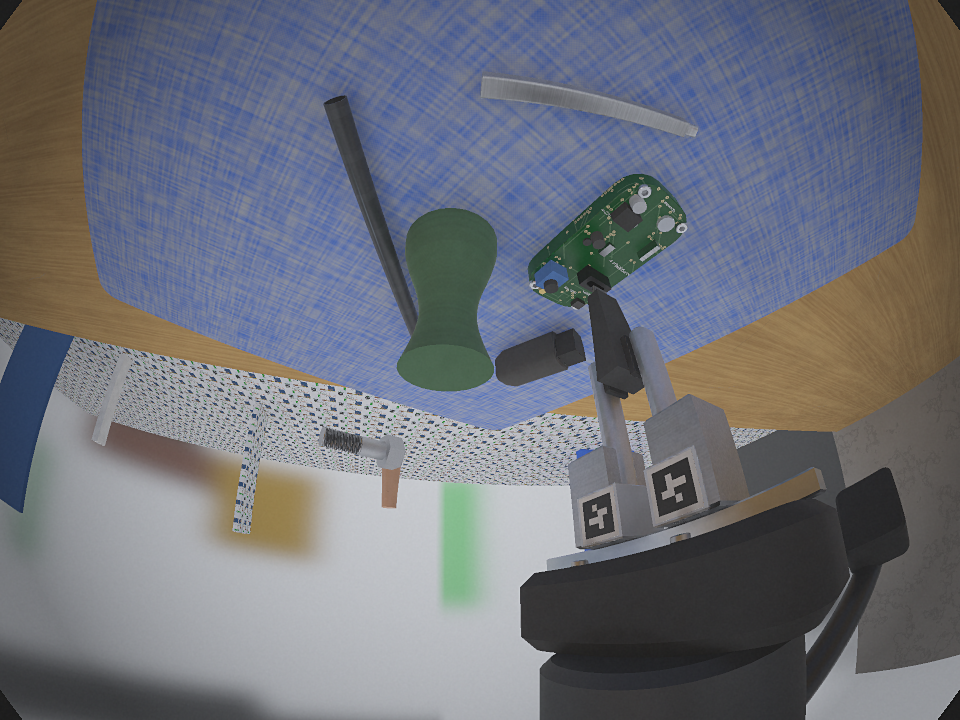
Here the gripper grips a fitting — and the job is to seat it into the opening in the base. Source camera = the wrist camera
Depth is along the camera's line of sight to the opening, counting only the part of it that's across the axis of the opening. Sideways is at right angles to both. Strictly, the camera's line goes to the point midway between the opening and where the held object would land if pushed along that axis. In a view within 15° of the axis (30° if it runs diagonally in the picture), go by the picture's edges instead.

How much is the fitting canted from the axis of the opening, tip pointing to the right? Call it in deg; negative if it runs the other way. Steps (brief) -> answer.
Tip at (599, 289)
30 mm back along its center line: (616, 344)
If it were straight, that would be at (614, 350)
The difference has a component of 3.1 px to the right
At about 2.61 px/mm, that's 3.1 / 2.61 = 1.2 mm
Its rear end leans asin(1.2 / 30) = 2° that way, so its tip points to the left
=> -2

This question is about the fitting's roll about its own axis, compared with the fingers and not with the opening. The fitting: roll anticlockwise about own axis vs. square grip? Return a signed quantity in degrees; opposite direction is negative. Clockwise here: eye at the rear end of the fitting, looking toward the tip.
0

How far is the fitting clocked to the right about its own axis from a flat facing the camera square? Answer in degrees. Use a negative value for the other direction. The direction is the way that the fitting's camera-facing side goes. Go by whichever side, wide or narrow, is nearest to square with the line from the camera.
-35

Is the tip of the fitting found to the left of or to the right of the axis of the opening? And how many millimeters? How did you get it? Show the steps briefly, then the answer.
Tip at (599, 289), opening at (595, 286)
Gap along the axis ≈ 0.5 mm
Pushed straight in, it lands at (598, 289)
Its miss has a component of 2.3 px to the right
Scale that way ≈ 2.32 px/mm
Offset = 2.3 / 2.32 = 1.0 mm
=> 1.0 mm right

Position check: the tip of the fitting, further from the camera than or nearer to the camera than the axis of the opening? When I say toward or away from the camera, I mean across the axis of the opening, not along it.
further

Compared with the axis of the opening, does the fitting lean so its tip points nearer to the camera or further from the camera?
further

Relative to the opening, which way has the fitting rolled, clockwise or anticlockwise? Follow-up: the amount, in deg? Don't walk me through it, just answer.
5 deg anticlockwise
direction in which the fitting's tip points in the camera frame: [0.00, -0.80, 0.60]
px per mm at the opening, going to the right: 2.3
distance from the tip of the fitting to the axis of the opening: 2.2 mm
